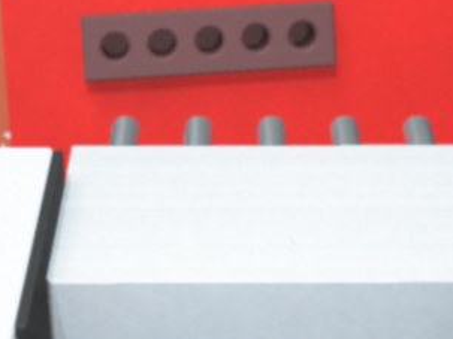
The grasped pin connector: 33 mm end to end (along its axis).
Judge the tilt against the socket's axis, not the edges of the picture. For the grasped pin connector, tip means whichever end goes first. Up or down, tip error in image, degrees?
Up 21°

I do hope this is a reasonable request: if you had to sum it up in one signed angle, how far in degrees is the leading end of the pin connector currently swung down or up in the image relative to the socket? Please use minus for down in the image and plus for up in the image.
+21°

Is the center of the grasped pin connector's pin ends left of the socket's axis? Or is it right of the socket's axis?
Right

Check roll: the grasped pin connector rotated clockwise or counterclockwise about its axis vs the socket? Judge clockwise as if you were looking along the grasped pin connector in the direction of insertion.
Clockwise

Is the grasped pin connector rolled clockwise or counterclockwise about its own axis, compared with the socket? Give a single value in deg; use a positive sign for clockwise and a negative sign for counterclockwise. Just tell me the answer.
+2

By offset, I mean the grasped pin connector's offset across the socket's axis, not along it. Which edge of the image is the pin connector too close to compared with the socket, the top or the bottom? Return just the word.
bottom
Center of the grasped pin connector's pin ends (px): (271, 128)
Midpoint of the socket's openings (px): (209, 41)

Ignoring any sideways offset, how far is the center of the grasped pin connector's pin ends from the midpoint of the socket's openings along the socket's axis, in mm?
Unclear from nearly end-on: roughly 58 to 81 mm. A side view would help.
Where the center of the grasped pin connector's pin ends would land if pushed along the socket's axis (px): (215, 49)
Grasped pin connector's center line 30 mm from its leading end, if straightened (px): (314, 187)
